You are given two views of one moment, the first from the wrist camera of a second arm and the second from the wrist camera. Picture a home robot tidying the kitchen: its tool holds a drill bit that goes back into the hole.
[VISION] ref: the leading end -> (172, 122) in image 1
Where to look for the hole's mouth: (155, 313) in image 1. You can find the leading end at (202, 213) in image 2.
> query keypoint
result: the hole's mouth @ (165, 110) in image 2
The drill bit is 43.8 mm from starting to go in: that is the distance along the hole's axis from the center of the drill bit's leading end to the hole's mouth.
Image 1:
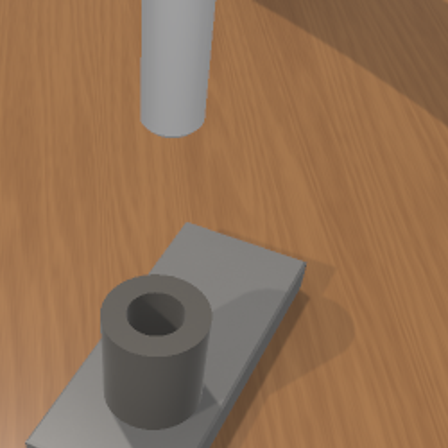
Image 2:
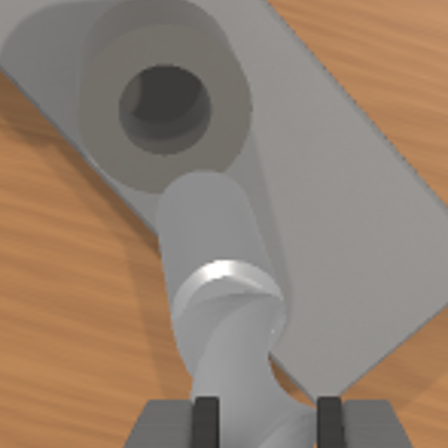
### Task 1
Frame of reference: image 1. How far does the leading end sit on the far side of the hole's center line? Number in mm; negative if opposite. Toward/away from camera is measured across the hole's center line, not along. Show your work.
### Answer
Image 1: leading end at (172, 122), hole at (155, 313)
Image 2: leading end at (202, 213), hole at (165, 110)
Let g be the gap along the axis, d the offset away from image 1's camera, and s the offset to the right in image 1
s ≈ 1.3 mm
In image 1 it looks 32.2 mm out along the axis: 0.69 g + 0.73 d = 32.2
In image 2 it looks 1.6 mm across the axis (right is positive): 0.81 d - 0.59 s = 1.6
Solving: g = 43.6 mm, d = 2.9 mm
Answer: 2.9
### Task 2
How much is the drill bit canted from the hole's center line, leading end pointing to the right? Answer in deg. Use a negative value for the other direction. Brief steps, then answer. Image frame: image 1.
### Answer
Leading end at (172, 122)
10 mm back along its center line: (175, 65)
If it were straight, that would be at (175, 65)
The difference has a component of 0.0 px to the right
At about 6.3 px/mm, that's 0.0 / 6.3 = 0.0 mm
Its back end leans asin(0.0 / 10) = 0° that way
Answer: 0
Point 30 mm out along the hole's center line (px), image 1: (160, 200)
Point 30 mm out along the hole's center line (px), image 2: (177, 164)
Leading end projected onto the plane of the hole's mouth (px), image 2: (180, 127)
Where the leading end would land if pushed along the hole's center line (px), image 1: (162, 304)
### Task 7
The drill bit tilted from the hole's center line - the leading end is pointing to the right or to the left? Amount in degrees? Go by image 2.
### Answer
0°
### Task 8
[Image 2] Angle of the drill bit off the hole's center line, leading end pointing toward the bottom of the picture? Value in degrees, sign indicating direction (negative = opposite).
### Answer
0
